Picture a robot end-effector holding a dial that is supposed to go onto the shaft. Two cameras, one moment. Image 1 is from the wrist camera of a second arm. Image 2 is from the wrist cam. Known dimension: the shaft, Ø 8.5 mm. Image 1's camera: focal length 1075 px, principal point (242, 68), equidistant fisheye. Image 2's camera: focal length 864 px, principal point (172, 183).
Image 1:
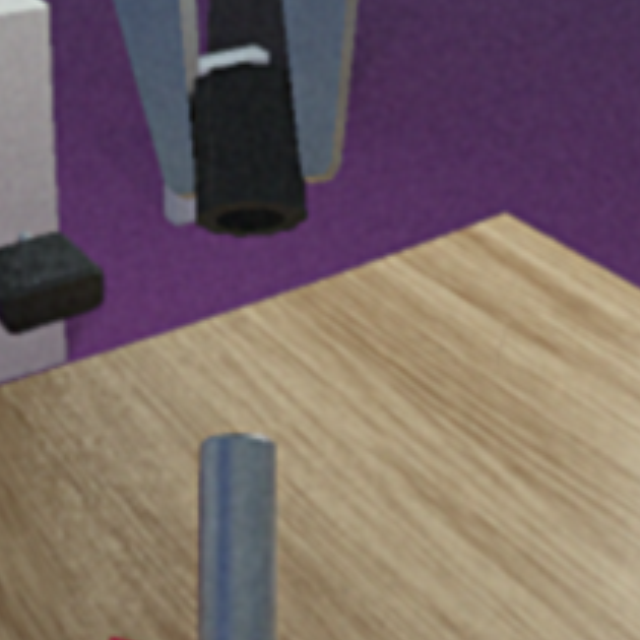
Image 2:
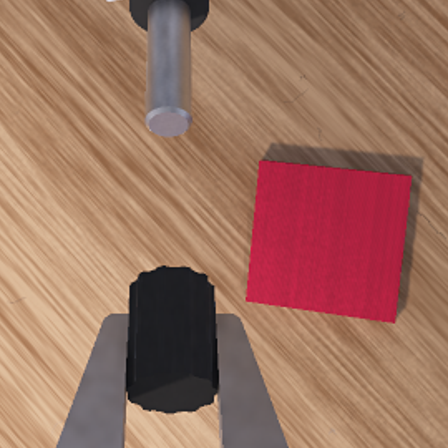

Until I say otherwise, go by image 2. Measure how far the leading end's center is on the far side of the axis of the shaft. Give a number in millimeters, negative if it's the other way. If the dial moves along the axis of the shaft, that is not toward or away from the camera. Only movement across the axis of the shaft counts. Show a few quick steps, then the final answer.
Image 2: leading end at (172, 289), shaft at (168, 124)
Image 1: leading end at (250, 220), shaft at (238, 439)
Let g be the gap along the axis, d the offset away from image 2's camera, and s the offset to the right in image 2
s ≈ 0.8 mm
In image 2 it looks 27.4 mm out along the axis: 0.78 g + 0.62 d = 27.4
In image 1 it looks 27.4 mm out along the axis: 0.98 g - 0.2 d - 0.06 s = 27.4
Solving: g = 29.5 mm, d = 7.1 mm
Answer: 7.1
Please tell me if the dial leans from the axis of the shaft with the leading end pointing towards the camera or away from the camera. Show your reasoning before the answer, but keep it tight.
Leading end at (172, 289)
10 mm back along its center line: (171, 342)
If it were straight, that would be at (171, 345)
The difference has a component of 2.4 px towards the camera
At about 2.6 px/mm, that's 2.4 / 2.6 = 0.9 mm
Its tail end leans asin(0.9 / 10) = 5° that way, so its leading end points away from the camera
Answer: Away
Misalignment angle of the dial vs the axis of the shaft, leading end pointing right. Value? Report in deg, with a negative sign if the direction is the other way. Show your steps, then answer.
Leading end at (172, 289)
10 mm back along its center line: (171, 342)
If it were straight, that would be at (171, 345)
The difference has a component of 0.0 px right
At about 6.25 px/mm, that's 0.0 / 6.25 = 0.0 mm
Its tail end leans asin(0.0 / 10) = 0° that way
Answer: 0
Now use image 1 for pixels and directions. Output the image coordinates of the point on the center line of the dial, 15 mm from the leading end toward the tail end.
(247, 111)
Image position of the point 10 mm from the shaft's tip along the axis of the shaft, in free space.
(238, 353)
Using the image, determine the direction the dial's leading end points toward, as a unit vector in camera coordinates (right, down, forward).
[0.03, 0.89, -0.45]
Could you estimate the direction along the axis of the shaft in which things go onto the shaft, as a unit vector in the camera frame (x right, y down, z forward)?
[0.00, 0.85, -0.53]
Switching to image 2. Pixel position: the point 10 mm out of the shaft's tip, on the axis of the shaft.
(168, 170)
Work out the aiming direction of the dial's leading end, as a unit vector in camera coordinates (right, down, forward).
[0.00, -0.77, 0.64]
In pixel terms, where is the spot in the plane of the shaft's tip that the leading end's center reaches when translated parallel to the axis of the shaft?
(172, 148)
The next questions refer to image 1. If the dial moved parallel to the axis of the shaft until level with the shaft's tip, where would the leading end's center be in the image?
(250, 452)
